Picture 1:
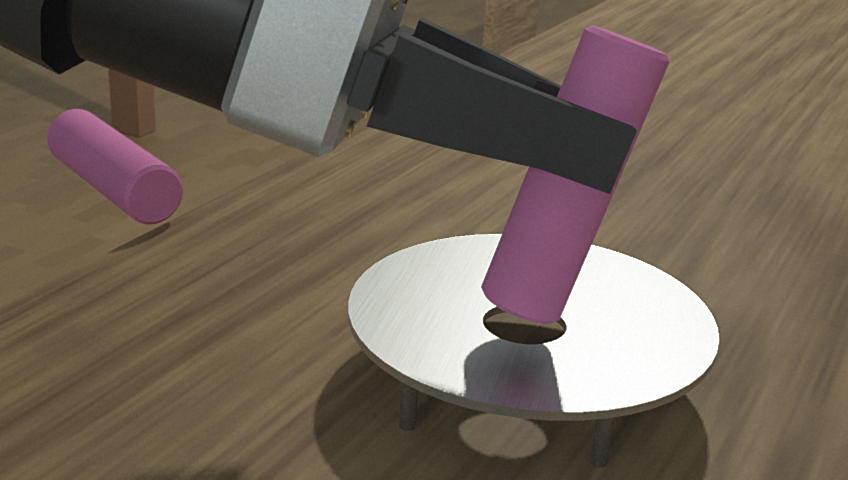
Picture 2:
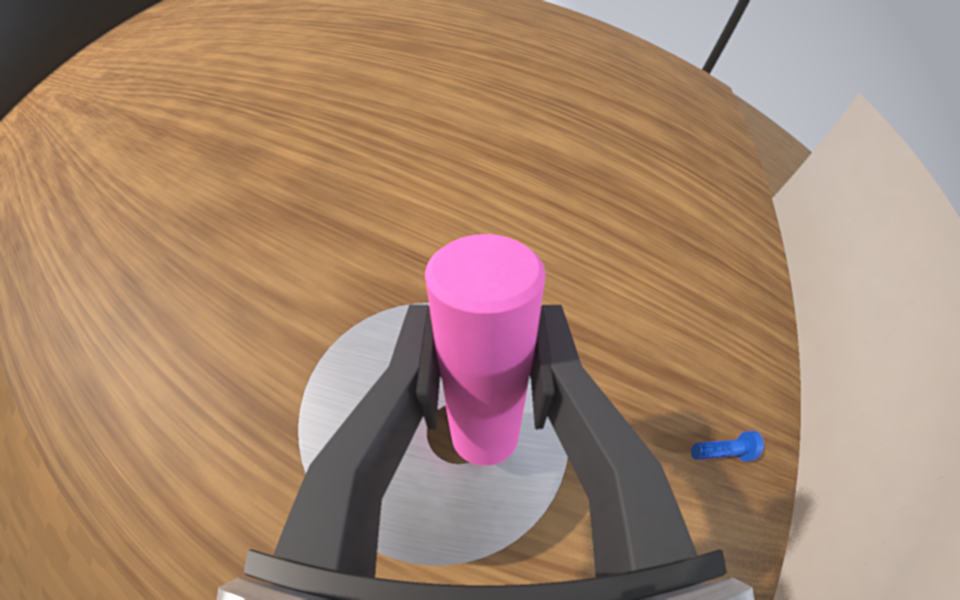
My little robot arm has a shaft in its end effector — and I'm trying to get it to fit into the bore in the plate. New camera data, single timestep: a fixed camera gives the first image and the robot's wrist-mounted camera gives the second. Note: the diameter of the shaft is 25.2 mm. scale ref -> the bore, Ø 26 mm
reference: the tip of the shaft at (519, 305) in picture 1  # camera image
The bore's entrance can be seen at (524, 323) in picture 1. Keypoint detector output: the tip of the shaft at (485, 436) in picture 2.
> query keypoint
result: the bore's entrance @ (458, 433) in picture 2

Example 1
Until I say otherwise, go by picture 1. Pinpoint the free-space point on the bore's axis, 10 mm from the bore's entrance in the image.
(527, 294)

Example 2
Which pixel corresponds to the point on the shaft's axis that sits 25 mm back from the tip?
(550, 229)

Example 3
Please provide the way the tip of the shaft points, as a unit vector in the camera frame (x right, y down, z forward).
[-0.35, 0.90, 0.26]

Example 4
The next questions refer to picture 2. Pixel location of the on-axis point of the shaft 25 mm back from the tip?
(485, 405)

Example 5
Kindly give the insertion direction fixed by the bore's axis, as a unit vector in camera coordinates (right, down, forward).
[-0.17, 0.49, 0.85]

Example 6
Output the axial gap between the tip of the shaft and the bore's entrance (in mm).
10.7

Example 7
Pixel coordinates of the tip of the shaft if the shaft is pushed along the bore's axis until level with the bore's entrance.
(480, 440)

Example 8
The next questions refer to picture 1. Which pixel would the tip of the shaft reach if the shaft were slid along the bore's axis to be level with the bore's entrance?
(515, 337)

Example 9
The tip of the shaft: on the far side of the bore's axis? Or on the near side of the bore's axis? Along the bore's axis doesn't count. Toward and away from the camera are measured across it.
Near side

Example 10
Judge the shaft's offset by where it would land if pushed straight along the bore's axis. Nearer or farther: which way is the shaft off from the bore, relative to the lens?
Nearer

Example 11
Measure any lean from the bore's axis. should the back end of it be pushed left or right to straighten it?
left

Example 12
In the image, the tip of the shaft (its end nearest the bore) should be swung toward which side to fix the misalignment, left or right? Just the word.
right

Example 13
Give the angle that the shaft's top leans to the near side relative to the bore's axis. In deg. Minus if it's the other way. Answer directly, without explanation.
-10

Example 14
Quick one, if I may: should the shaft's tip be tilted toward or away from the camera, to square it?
Away

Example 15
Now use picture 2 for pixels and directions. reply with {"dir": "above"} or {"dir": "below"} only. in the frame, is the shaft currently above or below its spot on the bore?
{"dir": "below"}

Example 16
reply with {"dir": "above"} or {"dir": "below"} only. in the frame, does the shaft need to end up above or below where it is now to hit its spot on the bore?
{"dir": "above"}
